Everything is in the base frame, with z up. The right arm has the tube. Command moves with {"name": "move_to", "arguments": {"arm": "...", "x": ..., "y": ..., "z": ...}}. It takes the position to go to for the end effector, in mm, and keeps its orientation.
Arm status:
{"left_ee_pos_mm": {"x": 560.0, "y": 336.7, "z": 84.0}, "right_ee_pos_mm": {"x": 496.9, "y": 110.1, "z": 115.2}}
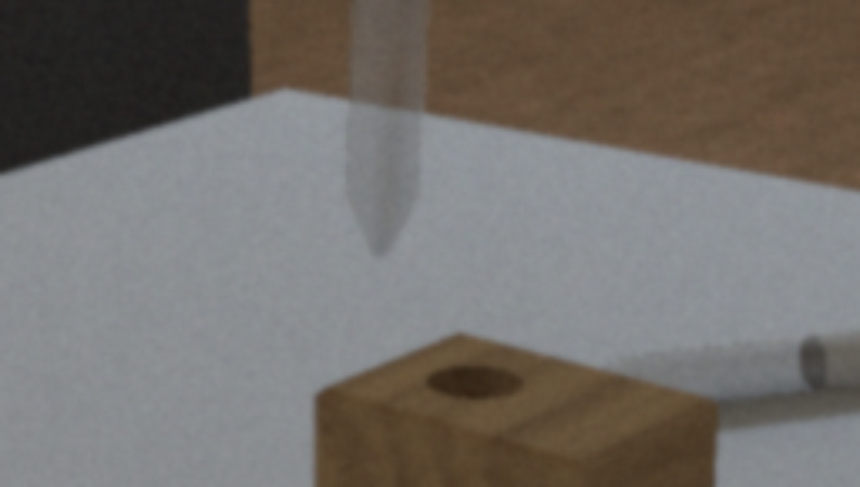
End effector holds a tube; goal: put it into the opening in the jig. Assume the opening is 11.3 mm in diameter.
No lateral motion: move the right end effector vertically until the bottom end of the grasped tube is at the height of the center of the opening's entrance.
{"name": "move_to", "arguments": {"arm": "right", "x": 496.9, "y": 110.1, "z": 108.0}}
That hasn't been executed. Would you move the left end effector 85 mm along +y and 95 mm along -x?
{"name": "move_to", "arguments": {"arm": "left", "x": 465.0, "y": 421.7, "z": 84.0}}
